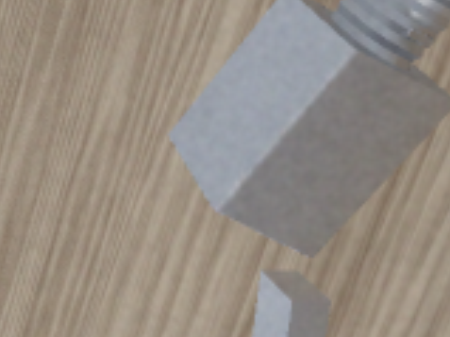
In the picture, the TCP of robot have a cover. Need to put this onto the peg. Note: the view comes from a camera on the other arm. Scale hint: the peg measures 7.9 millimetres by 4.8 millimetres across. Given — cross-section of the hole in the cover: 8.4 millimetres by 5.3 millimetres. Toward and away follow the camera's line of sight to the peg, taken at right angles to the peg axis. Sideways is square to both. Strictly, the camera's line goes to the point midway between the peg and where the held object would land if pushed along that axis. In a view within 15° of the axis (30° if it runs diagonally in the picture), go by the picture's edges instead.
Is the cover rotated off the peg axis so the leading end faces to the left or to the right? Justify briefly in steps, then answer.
Leading end at (236, 193)
20 mm back along its center line: (340, 73)
If it were straight, that would be at (253, 45)
The difference has a component of 89.4 px to the right
At about 9.13 px/mm, that's 89.4 / 9.13 = 9.8 mm
Its tail end leans asin(9.8 / 20) = 29° that way, so its leading end points to the left
So: Left
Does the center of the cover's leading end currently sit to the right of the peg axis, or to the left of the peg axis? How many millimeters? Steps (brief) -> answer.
Leading end at (236, 193), peg at (294, 285)
Gap along the axis ≈ 9.8 mm
Pushed straight on, it lands at (228, 262)
Its miss has a component of 69.2 px to the left
Scale that way ≈ 8.74 px/mm
Offset = 69.2 / 8.74 = 7.9 mm
So: 7.9 mm left
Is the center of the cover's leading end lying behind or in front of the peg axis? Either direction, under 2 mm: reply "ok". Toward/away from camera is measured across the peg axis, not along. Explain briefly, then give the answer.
Leading end at (236, 193), peg at (294, 285)
Gap along the axis ≈ 9.8 mm
Pushed straight on, it lands at (228, 262)
Its miss has a component of 8.8 px away from the viewer
Scale that way ≈ 3.21 px/mm
Offset = 8.8 / 3.21 = 2.7 mm
So: Behind
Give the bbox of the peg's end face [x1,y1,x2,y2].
[260, 270, 331, 300]
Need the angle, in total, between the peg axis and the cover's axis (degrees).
29
